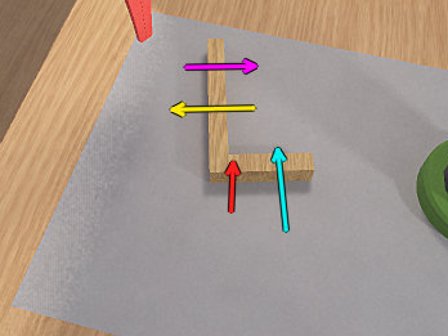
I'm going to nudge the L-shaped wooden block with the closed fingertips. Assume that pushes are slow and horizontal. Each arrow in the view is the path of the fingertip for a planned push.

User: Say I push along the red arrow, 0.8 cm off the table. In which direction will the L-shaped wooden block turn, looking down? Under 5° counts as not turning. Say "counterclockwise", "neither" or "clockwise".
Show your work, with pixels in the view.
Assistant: The push goes from [231, 211] to [233, 163].
In the view, it goes mostly up.
The center of mass is at [233, 125].
The push's line passes through the center of mass.
Pushing up, through the center of mass, slides it with almost no turn.
Answer: neither
